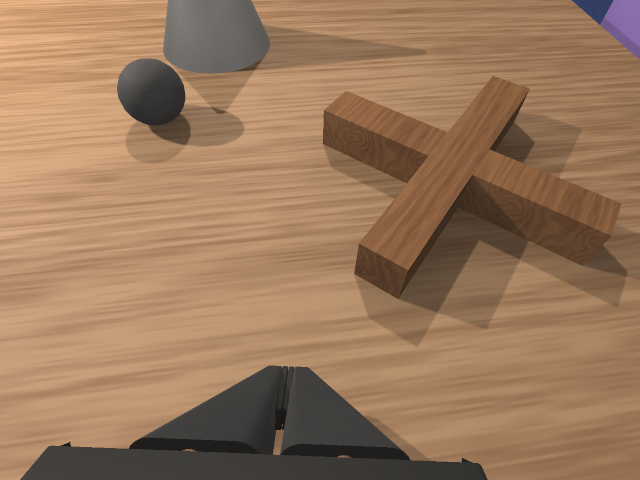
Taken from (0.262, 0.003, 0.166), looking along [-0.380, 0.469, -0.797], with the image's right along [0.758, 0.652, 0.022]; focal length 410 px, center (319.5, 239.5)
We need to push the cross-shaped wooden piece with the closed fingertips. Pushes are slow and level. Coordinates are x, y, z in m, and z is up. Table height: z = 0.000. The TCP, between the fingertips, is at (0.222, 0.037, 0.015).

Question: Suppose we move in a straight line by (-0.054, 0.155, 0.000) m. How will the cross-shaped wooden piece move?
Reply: It slides, and turns clockwise by about 35° (seen from above).

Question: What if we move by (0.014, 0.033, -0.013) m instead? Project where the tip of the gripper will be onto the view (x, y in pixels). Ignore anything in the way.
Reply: (369, 349)

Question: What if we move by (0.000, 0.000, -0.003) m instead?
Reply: (288, 378)

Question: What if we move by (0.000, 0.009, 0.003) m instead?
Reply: (304, 354)
